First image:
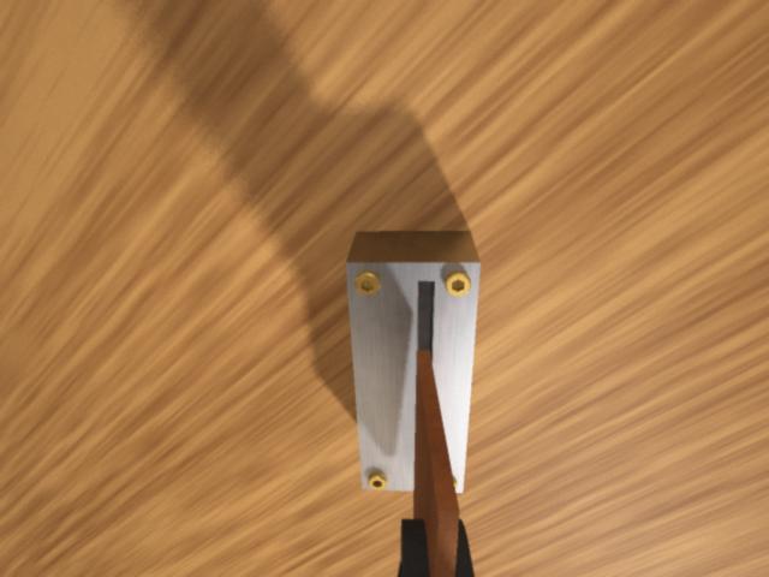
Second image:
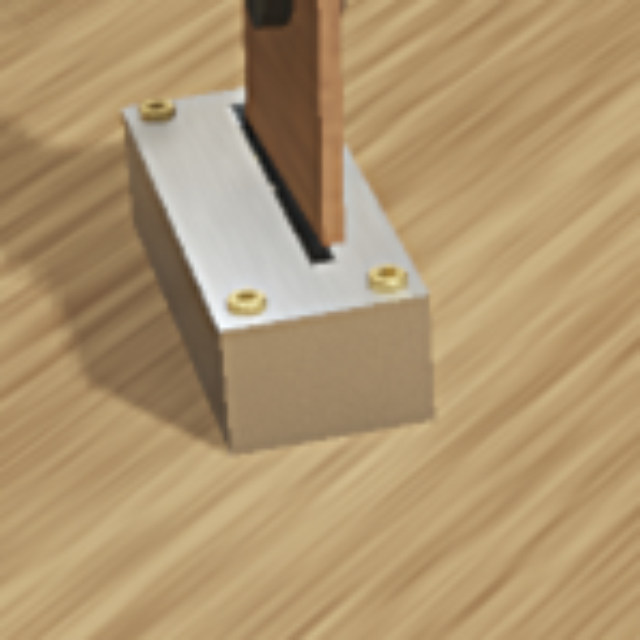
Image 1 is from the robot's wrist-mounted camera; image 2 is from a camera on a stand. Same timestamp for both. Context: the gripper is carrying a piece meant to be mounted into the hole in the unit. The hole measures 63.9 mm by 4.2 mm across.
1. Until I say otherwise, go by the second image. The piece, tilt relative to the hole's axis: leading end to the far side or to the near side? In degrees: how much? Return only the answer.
Near side, 6 degrees

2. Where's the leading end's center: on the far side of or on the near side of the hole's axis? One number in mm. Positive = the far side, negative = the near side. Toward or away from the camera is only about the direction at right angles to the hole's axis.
-16.8

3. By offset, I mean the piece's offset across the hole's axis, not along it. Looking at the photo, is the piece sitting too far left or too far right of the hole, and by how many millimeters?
Too far right, 2.2 mm

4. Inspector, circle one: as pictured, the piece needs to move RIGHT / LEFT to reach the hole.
Left
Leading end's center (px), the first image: (420,444)
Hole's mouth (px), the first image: (424,379)
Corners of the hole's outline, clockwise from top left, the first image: (417,281), (434,281), (429,458), (416,457)
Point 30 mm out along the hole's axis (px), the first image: (426,463)
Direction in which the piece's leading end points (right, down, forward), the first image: [0.00, -0.37, 0.93]
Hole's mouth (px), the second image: (279,178)
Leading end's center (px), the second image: (293,176)
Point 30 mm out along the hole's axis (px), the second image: (268,16)
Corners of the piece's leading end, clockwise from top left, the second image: (245,115), (265,113), (345,244), (323,246)
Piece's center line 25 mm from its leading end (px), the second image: (289,30)
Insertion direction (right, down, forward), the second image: [0.08, 0.85, 0.53]
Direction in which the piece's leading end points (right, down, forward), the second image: [0.03, 0.90, 0.43]
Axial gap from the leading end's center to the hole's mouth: 8.6 mm
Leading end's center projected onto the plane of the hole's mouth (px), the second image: (296,223)
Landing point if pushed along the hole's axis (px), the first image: (420,423)

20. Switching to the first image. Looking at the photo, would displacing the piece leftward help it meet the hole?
No
